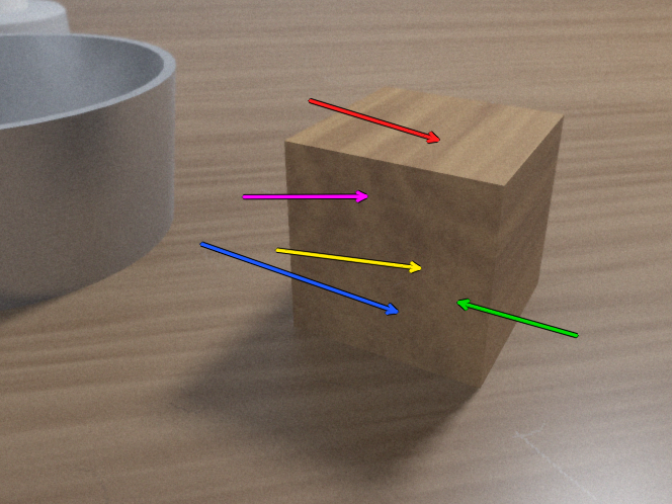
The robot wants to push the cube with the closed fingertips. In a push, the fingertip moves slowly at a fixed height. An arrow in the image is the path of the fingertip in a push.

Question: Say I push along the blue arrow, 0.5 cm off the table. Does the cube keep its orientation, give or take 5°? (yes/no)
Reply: no
